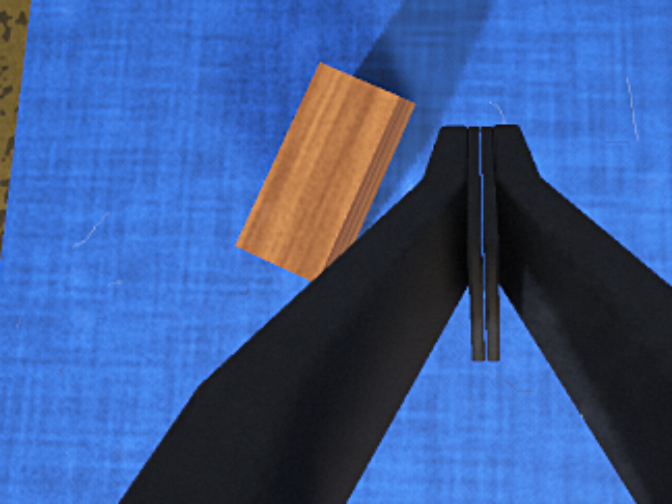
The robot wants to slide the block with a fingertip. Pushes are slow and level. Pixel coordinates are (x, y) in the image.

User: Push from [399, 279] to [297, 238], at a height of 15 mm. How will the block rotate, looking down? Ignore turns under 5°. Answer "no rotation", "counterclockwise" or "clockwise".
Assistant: clockwise

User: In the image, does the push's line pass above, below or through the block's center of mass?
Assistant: Below it

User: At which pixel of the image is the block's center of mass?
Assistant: [336, 165]
